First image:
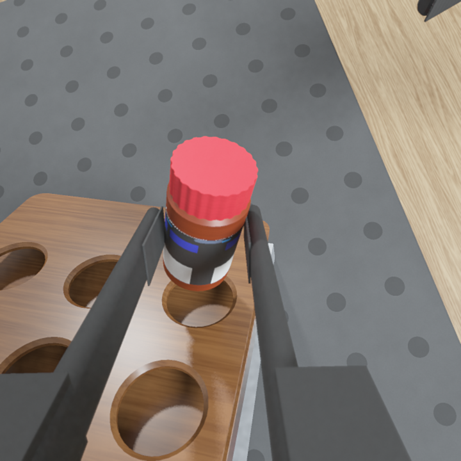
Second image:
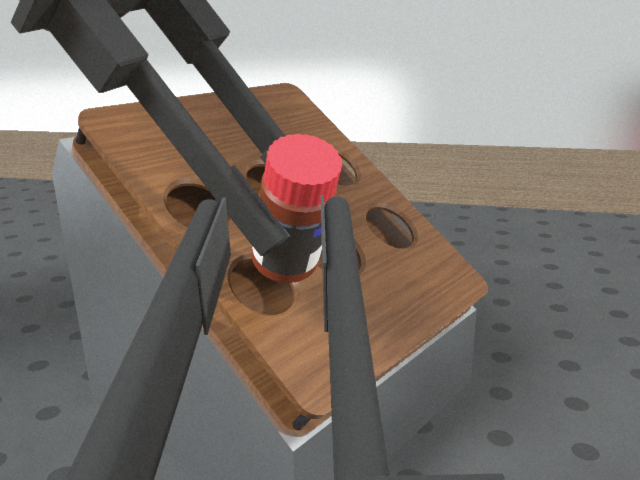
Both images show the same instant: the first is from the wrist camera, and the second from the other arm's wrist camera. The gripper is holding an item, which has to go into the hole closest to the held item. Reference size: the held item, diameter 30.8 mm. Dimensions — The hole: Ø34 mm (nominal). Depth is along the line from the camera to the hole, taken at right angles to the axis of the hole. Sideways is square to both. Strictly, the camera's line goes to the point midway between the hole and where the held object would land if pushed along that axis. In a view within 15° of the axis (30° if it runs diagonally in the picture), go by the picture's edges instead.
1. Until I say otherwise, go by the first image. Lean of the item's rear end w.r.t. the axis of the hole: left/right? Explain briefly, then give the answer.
Leading end at (196, 263)
50 mm back along its center line: (210, 189)
If it were straight, that would be at (185, 171)
The difference has a component of 22.4 px right
At about 2.73 px/mm, that's 22.4 / 2.73 = 8.2 mm
Its rear end leans asin(8.2 / 50) = 9° that way, so its leading end points left
Answer: Right

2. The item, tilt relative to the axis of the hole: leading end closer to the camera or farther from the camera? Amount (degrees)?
13° farther

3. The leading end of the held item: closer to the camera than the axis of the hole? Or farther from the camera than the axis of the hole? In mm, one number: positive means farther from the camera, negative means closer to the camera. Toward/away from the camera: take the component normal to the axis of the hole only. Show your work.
The first image: leading end at (196, 263), hole at (199, 295)
The second image: leading end at (284, 258), hole at (264, 283)
Let g be the gap along the axis, d the offset away from the first image's camera, and s the offset to the right in the first image
s ≈ 0.2 mm
In the first image it looks 14.8 mm out along the axis: 0.63 g + 0.77 d = 14.8
In the second image it looks 1.7 mm across the axis (right is positive): 1.0 d - 0.07 s = 1.7
Solving: g = 21.4 mm, d = 1.7 mm
Answer: 1.7
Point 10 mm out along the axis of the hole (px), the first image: (197, 282)
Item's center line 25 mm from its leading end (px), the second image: (291, 222)
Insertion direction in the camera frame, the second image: [-0.43, 0.64, 0.64]
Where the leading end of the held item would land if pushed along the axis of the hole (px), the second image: (267, 285)
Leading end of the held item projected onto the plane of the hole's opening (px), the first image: (199, 292)

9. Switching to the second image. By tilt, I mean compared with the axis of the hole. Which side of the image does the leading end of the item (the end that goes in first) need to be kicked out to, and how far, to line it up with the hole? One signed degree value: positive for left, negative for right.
13°
